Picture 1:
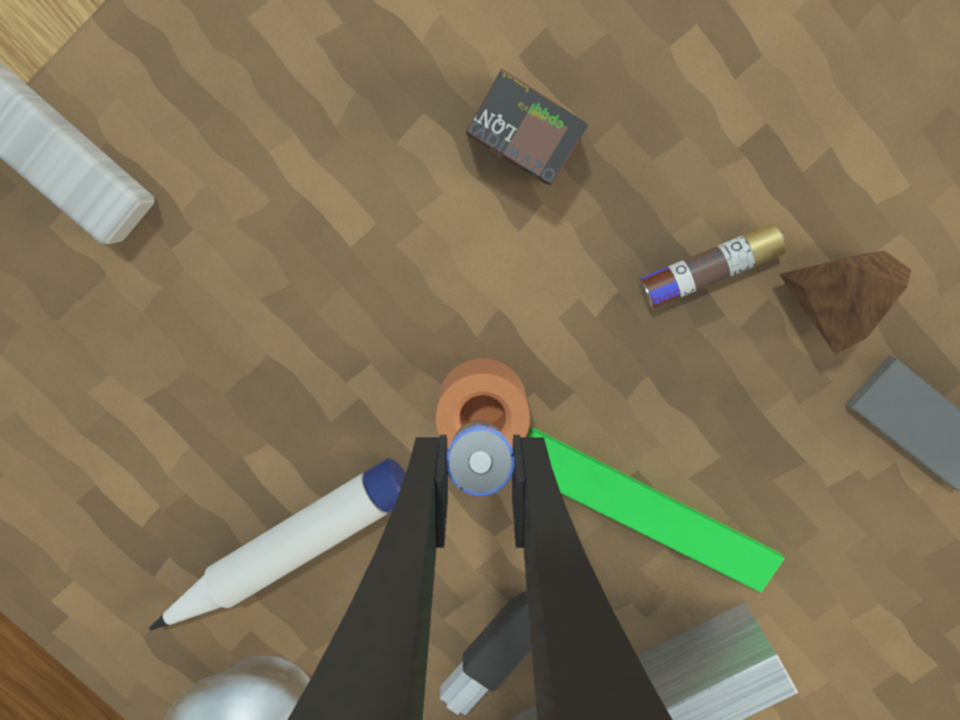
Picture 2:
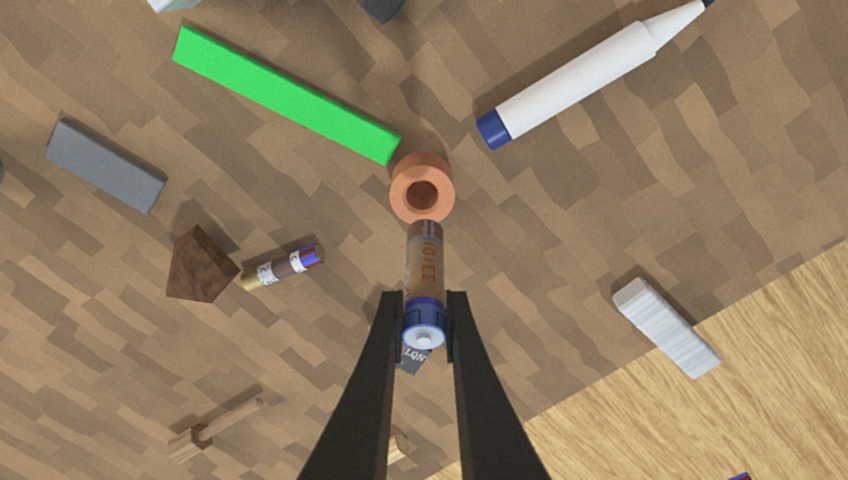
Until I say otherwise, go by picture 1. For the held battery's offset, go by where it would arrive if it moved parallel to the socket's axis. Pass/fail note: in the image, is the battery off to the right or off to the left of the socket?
Off to the left
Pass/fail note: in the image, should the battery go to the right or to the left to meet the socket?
To the right
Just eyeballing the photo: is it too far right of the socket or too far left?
It's too far left.
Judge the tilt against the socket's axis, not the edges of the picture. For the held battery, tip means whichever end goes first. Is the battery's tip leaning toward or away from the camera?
It's leaning away from the camera.
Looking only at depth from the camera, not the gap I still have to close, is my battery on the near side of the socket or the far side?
It's on the near side.
